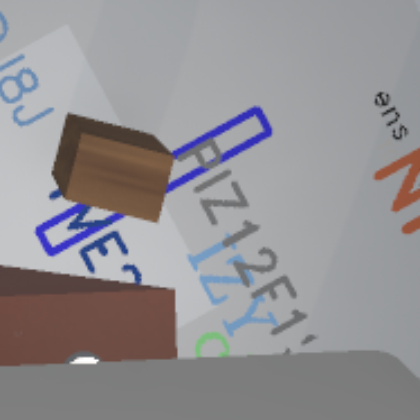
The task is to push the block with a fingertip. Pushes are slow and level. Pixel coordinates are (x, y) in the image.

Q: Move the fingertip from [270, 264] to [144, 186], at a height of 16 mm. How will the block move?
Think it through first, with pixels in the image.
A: In the image, it goes mostly left.
The center of mass is at [110, 165].
The push's line passes through the center of mass.
Pushing left, through the center of mass, slides it with almost no turn.
Answer: It slides along with almost no turn.
